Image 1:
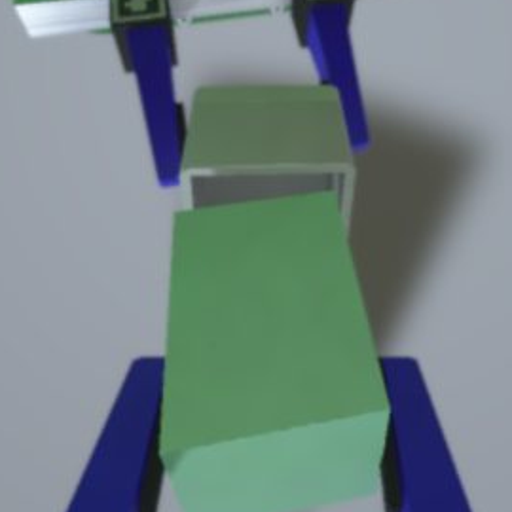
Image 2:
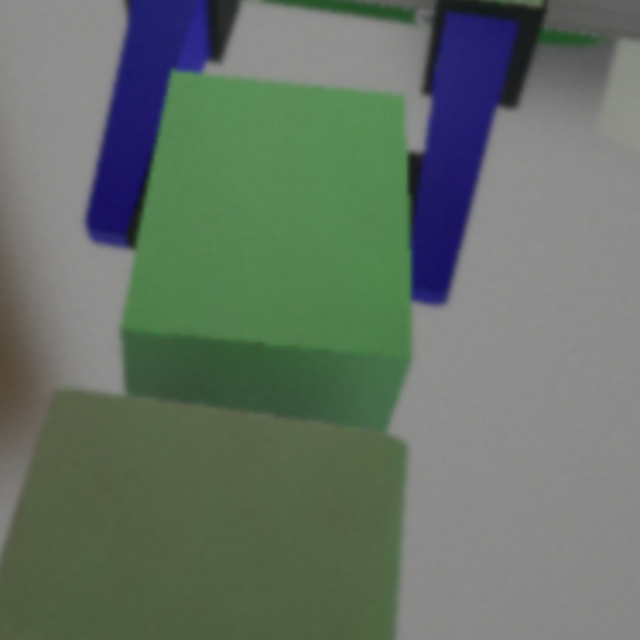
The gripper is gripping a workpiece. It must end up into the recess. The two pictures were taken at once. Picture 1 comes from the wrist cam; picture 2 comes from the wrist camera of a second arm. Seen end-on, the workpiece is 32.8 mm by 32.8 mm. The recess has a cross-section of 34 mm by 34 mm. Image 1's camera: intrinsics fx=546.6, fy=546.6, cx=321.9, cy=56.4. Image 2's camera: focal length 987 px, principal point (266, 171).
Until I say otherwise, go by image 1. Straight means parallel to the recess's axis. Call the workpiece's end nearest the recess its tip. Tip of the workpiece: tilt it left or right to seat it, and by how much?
Right by 5°
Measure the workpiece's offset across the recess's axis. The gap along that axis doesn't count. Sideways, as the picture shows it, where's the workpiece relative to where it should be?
Too far left
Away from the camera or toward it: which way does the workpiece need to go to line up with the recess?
away
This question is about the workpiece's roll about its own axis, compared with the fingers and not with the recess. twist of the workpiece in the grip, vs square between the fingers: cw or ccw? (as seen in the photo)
ccw
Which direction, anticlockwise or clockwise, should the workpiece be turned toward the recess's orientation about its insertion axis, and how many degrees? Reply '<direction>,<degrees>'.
clockwise,4
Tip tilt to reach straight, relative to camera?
3° away from the camera.
